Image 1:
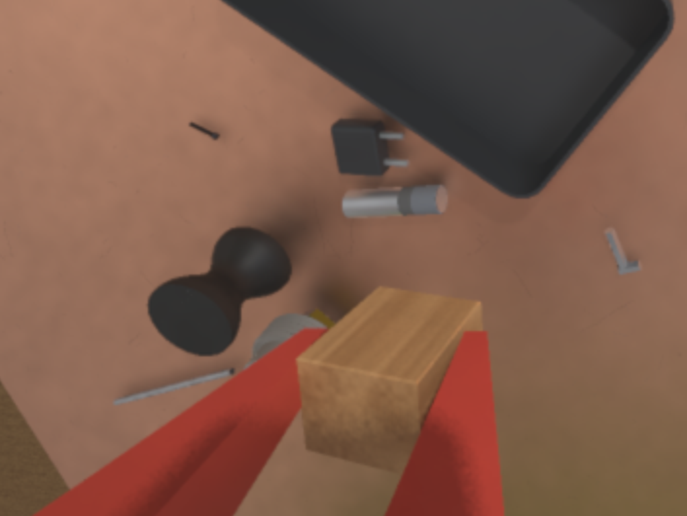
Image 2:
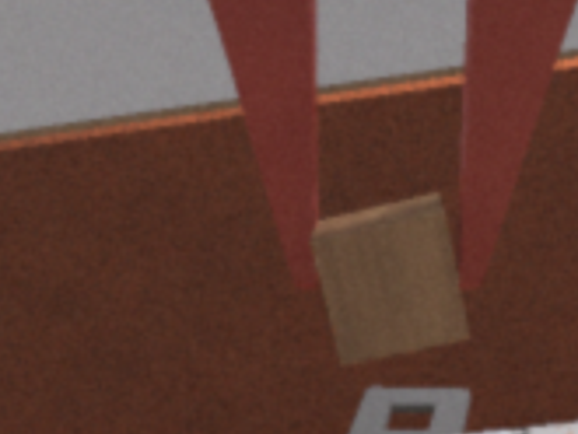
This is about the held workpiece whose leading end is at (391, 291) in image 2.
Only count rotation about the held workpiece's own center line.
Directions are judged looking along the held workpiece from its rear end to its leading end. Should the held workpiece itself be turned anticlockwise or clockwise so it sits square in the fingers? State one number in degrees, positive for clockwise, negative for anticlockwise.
-13

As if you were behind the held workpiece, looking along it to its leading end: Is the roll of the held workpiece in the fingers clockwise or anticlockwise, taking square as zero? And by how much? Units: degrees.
13 deg clockwise

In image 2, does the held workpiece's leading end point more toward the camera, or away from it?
toward

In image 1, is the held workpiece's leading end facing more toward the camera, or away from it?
away

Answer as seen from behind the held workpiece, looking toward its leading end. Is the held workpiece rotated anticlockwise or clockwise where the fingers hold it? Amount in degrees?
13 deg clockwise
